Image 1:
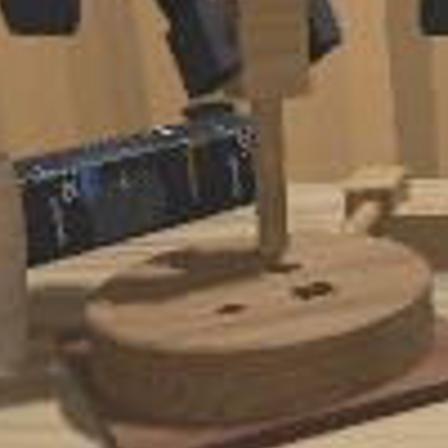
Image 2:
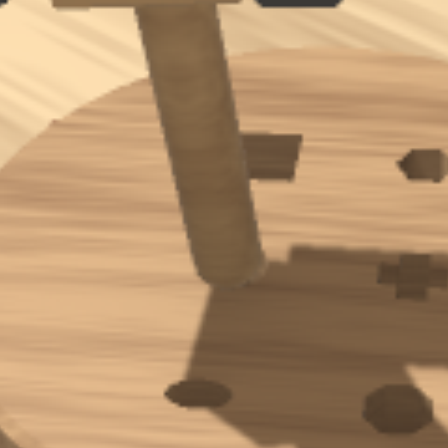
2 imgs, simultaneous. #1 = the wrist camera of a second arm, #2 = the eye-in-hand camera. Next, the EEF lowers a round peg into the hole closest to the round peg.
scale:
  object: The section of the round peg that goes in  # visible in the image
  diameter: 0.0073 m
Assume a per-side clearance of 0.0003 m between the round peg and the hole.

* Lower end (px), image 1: (274, 259)
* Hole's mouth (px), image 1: (283, 268)
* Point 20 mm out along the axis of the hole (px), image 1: (274, 187)
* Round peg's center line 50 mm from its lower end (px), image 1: (263, 48)
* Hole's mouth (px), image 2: (231, 264)
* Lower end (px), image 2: (232, 278)
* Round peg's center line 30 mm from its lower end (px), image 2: (183, 42)
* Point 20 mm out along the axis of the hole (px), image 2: (219, 111)
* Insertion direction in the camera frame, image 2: [0.03, 0.74, 0.67]
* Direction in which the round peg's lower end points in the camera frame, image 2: [0.12, 0.71, 0.70]
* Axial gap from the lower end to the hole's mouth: 1.5 mm
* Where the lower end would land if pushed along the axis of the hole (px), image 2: (233, 289)
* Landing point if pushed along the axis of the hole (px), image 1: (274, 265)

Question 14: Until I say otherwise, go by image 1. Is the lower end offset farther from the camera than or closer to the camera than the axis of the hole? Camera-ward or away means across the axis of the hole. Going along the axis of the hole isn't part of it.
Farther

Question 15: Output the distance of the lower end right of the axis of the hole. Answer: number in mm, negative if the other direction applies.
-2.0

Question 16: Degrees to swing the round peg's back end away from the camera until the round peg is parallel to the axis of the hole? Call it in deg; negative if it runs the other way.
-4.4

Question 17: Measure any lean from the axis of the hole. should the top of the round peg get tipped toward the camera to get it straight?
yes

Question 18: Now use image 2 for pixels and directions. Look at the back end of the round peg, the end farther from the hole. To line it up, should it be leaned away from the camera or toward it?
Away

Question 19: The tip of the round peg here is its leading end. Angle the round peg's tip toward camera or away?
toward
